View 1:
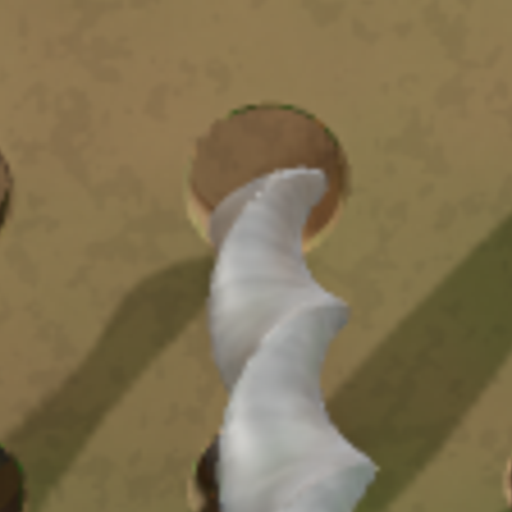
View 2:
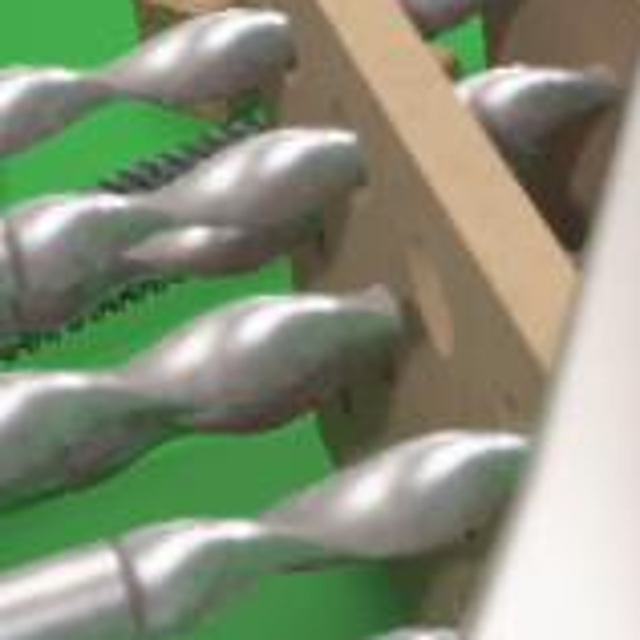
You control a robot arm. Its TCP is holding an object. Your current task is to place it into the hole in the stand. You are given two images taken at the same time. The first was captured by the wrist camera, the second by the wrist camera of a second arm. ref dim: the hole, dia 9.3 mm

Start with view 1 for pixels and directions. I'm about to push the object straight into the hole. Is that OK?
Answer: Yes. It's lined up and straight, so slide it straight in.
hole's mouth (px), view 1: [266, 184]
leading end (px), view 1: [266, 205]
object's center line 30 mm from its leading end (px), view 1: [290, 421]
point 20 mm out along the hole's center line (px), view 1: [281, 316]
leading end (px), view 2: [388, 307]
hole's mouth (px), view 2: [430, 295]
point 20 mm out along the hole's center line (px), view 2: [178, 372]
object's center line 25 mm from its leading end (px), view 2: [68, 405]
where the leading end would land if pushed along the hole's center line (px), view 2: [429, 294]
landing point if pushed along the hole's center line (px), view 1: [264, 184]

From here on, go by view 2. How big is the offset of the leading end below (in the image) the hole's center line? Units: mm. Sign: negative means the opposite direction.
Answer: -0.1
